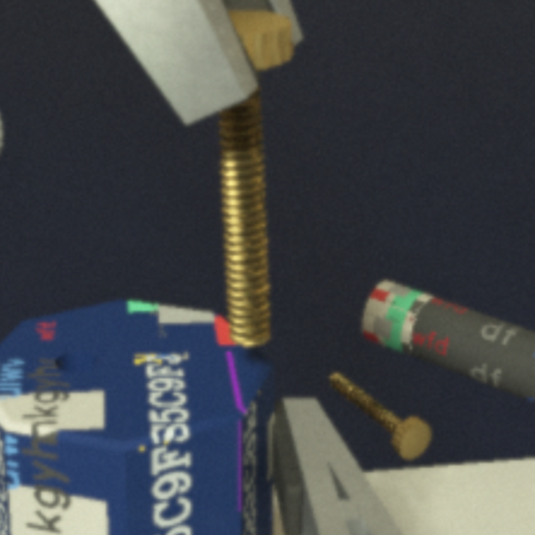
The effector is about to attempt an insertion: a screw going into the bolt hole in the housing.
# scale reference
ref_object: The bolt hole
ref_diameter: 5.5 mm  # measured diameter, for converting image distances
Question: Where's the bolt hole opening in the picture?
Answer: (77, 361)
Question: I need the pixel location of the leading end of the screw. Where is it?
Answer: (249, 337)
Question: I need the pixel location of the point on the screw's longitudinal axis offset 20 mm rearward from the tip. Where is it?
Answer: (242, 177)
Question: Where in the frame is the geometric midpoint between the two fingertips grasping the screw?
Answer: (248, 78)
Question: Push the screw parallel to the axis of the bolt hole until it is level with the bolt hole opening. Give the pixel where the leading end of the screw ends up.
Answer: (249, 386)
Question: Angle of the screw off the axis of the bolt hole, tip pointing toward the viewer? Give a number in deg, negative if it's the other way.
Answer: -1
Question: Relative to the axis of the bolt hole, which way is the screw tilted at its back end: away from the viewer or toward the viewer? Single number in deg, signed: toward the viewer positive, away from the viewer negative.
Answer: 1
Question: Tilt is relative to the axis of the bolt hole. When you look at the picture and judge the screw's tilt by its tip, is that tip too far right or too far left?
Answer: The tip is too far right.
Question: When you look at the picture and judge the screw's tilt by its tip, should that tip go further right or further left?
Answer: The tip should go further left.
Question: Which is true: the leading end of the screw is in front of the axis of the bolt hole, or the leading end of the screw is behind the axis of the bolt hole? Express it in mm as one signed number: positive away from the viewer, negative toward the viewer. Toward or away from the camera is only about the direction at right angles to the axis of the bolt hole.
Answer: -7.0
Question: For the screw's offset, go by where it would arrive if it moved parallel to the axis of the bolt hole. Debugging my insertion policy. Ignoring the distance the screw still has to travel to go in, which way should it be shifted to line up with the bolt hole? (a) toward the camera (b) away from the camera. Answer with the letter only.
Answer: b
